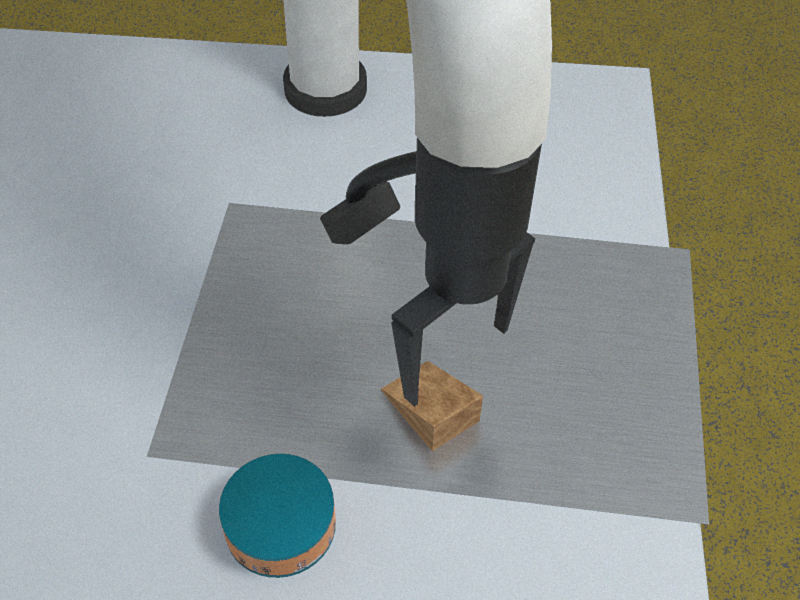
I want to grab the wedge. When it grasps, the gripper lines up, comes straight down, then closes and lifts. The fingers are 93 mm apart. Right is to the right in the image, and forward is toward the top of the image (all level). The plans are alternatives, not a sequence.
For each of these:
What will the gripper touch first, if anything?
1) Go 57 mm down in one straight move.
Nothing
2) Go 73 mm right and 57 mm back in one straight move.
Nothing
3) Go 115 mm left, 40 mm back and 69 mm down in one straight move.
The can
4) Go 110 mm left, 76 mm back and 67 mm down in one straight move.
The can
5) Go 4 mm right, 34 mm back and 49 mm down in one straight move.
Nothing
